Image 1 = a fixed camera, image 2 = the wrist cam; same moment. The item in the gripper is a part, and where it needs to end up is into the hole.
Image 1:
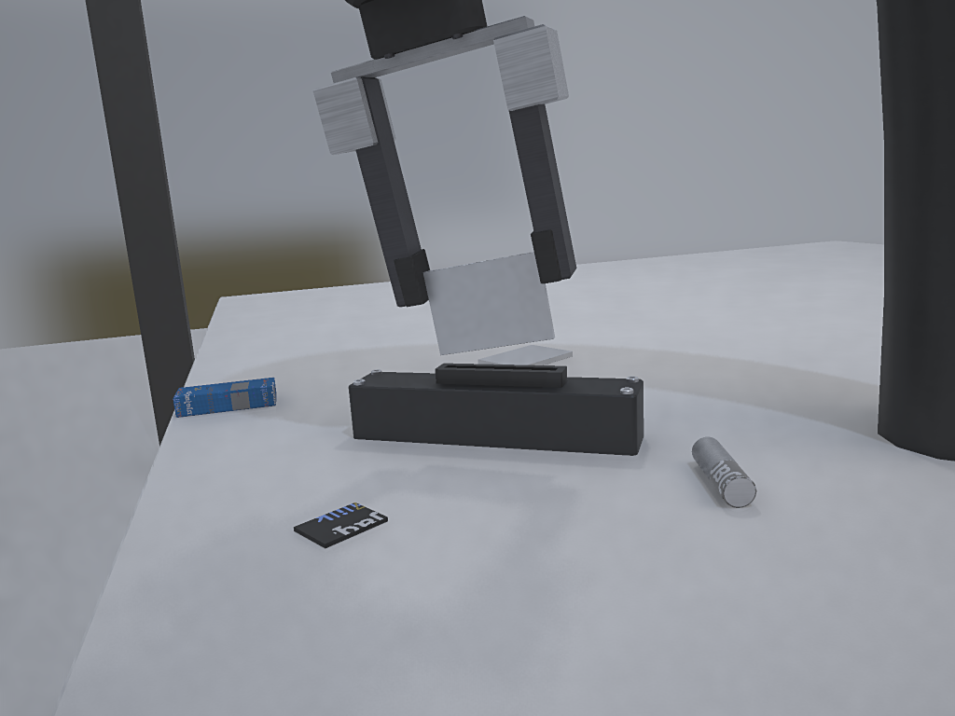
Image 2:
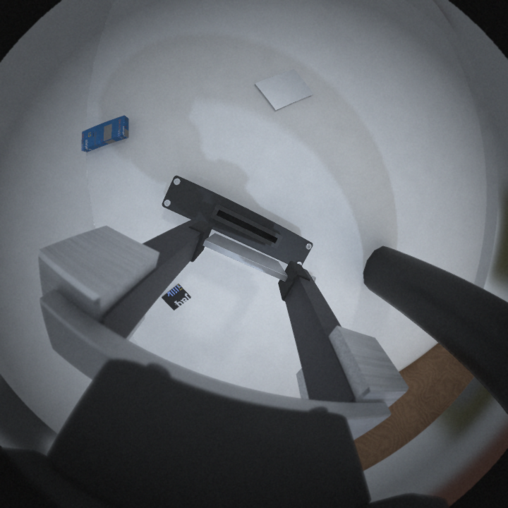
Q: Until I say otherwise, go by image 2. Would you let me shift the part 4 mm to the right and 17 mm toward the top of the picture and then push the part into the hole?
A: No. Tilt the part's tail end 7.3 degrees to the right and 4.5 degrees toward the bottom of the picture, pivoting on its leading end. Then make that move, and push it straight in.
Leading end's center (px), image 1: (496, 346)
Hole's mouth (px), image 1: (499, 367)
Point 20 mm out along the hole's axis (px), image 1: (498, 331)
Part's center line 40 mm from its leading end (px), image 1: (481, 270)
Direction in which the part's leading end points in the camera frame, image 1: [0.19, 0.97, 0.17]
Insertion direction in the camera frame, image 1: [0.06, 0.97, 0.23]
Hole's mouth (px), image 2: (248, 227)
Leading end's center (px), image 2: (246, 249)
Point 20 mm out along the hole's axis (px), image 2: (251, 230)
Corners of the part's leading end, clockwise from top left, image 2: (215, 232), (278, 261), (276, 265), (213, 237)
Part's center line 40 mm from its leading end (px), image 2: (246, 259)
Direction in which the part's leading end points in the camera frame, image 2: [-0.05, -0.20, 0.98]
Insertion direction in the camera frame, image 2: [-0.17, -0.28, 0.95]
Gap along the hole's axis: 16 mm
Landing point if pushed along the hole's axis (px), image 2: (243, 245)
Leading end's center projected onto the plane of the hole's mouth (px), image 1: (498, 376)
